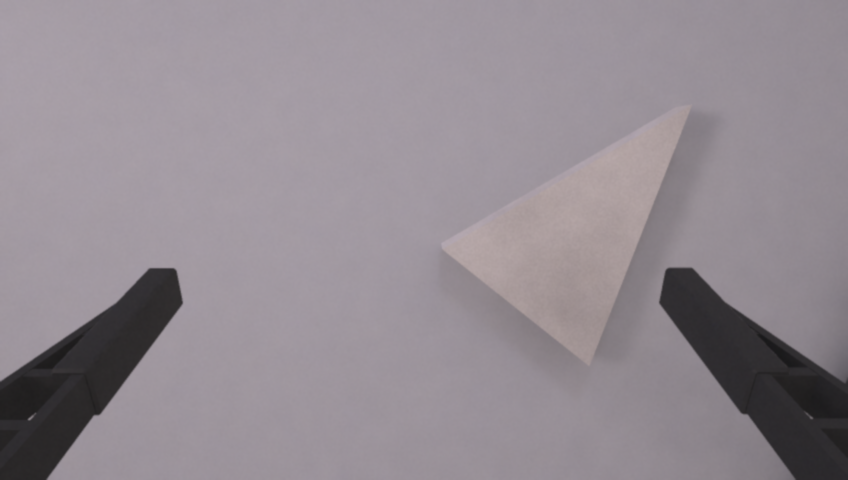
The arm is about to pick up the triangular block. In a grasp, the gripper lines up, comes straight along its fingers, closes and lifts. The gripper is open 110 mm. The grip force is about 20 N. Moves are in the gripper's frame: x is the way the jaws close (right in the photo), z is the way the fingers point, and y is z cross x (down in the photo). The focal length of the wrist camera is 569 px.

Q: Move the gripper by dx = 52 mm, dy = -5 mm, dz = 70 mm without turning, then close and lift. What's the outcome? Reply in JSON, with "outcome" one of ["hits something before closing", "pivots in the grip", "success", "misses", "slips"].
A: {"outcome": "slips"}
